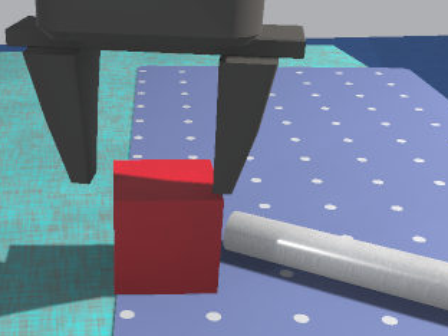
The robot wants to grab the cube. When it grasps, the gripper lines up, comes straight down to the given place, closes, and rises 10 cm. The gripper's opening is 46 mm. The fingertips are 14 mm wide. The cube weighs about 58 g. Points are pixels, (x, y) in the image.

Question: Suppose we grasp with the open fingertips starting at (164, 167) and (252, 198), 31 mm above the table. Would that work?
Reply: No.
